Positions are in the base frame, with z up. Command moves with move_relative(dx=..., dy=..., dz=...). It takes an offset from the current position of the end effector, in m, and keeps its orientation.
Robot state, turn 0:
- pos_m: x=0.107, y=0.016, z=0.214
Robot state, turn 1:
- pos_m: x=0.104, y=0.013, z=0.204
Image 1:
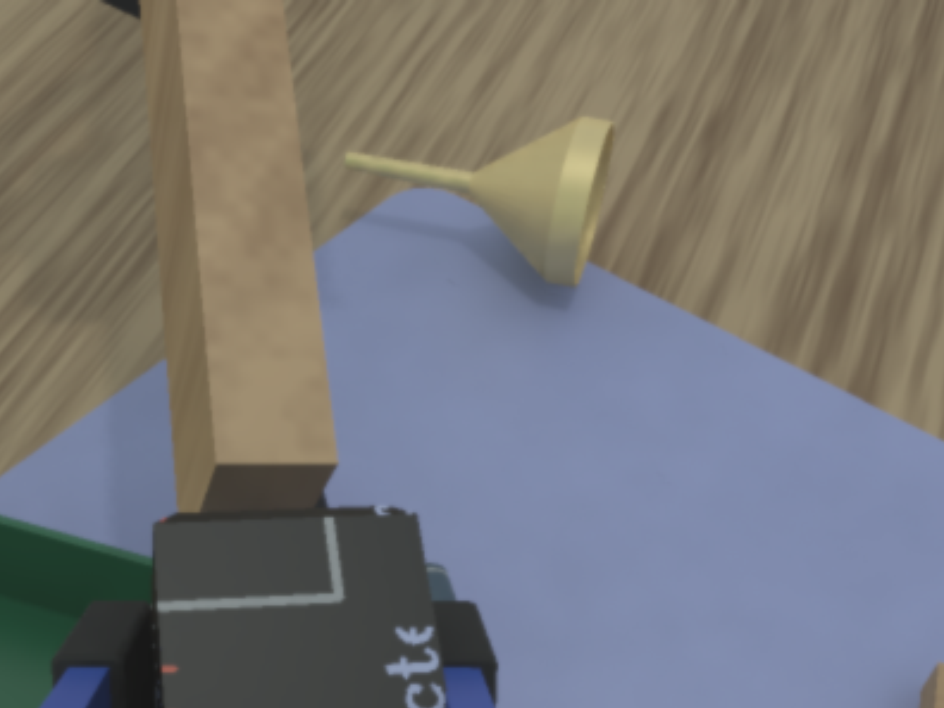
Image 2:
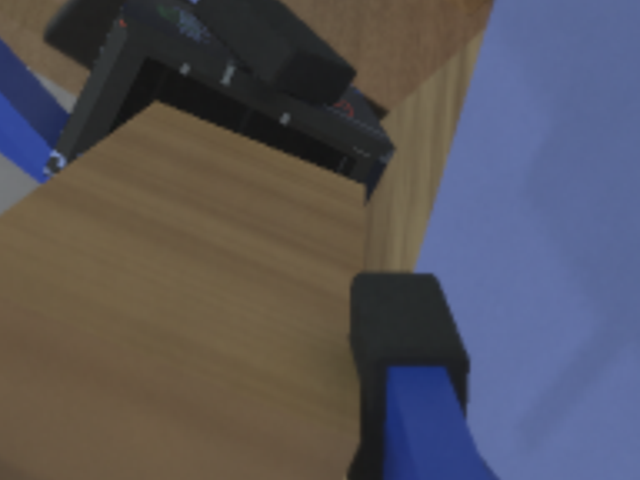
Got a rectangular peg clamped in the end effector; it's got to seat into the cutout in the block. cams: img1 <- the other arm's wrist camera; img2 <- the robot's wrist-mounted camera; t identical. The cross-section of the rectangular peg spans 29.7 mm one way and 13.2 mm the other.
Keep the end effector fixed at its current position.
move_relative(dx=0.000, dy=0.000, dz=0.000)
